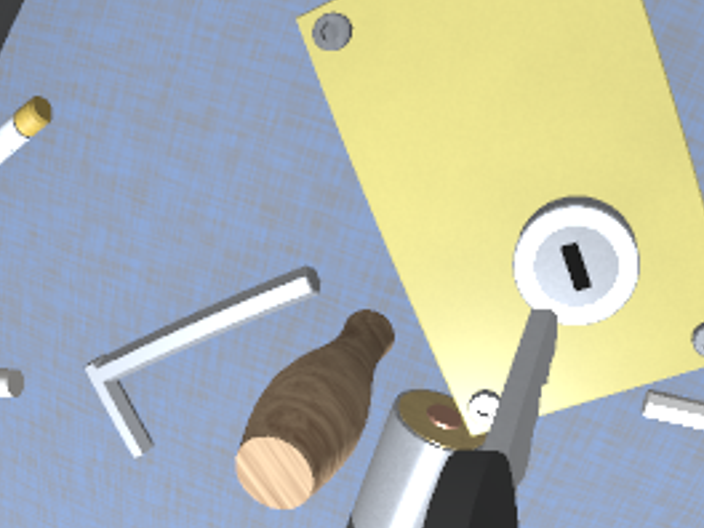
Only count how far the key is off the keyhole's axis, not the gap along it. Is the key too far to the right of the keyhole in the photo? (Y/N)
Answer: N
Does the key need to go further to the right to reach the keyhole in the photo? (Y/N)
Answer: Y
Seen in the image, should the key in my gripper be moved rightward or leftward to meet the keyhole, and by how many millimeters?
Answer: Rightward, 3.3 mm
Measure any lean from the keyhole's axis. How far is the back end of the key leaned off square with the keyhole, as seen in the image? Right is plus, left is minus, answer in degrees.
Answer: -5°
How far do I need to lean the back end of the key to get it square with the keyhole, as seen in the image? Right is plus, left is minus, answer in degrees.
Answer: 5°
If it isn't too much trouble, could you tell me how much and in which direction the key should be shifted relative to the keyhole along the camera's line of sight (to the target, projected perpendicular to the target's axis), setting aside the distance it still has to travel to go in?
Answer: 1.3 mm toward the camera
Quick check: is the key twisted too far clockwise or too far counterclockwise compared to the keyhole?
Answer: clockwise
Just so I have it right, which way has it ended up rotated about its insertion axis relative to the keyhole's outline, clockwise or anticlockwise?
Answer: Clockwise
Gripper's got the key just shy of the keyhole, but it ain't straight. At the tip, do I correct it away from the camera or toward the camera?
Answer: Away
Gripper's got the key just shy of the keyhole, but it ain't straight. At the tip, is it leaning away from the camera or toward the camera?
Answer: Toward
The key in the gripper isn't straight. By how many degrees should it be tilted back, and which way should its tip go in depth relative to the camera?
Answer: 12°, tip away from the camera
